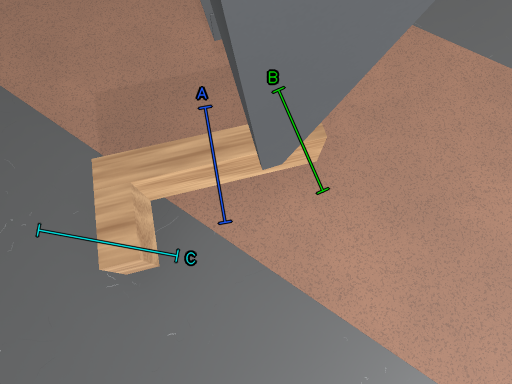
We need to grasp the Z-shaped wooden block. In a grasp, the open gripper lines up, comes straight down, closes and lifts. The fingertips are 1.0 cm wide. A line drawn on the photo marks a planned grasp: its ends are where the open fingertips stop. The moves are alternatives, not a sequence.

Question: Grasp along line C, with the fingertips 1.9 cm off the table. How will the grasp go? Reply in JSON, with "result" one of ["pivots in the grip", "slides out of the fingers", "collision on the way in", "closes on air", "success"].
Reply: {"result": "pivots in the grip"}

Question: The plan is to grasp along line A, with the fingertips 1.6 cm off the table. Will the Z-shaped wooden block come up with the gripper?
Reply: Yes
